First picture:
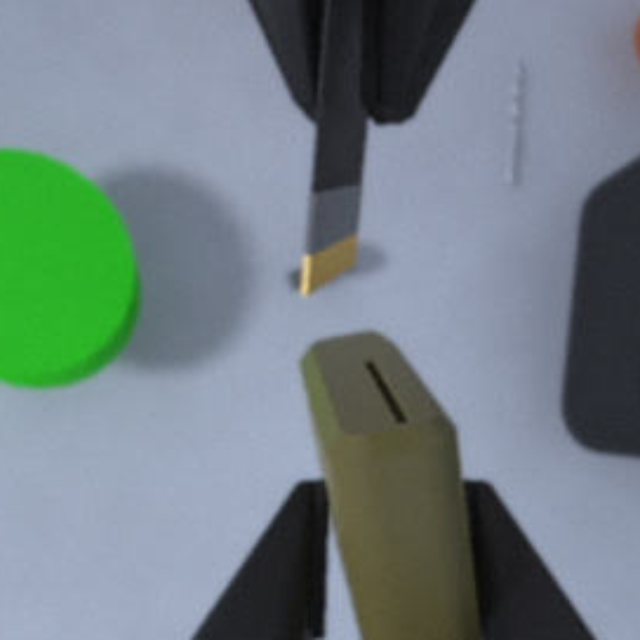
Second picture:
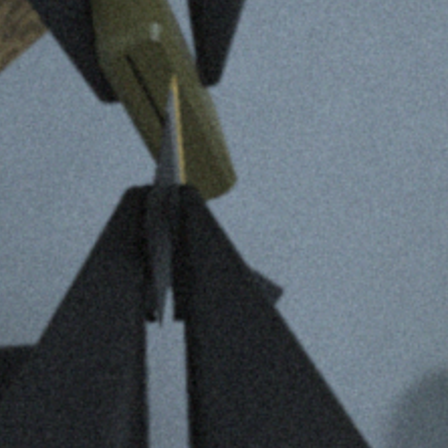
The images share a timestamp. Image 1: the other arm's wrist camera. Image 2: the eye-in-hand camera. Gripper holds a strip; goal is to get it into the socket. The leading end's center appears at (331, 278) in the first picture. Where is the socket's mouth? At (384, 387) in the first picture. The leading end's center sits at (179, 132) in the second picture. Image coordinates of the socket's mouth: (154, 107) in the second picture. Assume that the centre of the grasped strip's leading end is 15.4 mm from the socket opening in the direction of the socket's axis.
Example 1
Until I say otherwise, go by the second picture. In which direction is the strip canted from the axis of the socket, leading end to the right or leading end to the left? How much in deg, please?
15° right
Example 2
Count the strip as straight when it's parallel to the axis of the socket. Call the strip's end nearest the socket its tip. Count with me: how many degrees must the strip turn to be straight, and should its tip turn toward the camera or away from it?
3 degrees, away from the camera.
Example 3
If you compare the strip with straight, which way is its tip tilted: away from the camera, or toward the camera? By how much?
Toward the camera, 3 degrees
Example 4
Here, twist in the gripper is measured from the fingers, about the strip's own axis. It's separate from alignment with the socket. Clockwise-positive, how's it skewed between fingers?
-3°
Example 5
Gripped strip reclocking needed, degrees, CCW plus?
-3°
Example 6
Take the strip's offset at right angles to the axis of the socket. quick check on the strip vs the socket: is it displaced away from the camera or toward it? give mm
toward the camera, 4.1 mm
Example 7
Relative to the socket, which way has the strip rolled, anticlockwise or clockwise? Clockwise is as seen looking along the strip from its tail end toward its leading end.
Clockwise
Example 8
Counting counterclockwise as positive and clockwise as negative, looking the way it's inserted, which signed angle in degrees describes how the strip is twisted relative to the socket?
-18°
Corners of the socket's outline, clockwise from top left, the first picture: (364, 360), (372, 359), (409, 420), (399, 422)
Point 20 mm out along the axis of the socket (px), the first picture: (359, 227)
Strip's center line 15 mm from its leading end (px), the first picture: (344, 138)
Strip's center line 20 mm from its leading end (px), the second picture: (166, 209)
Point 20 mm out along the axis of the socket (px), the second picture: (166, 167)
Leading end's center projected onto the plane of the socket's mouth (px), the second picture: (168, 87)
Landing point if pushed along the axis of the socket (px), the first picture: (352, 401)
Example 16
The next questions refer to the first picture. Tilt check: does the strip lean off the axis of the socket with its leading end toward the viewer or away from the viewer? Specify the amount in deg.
1° toward
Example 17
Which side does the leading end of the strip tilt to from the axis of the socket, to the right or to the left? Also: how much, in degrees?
16° left
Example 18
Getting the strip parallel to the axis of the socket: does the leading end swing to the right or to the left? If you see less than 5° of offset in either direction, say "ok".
Right
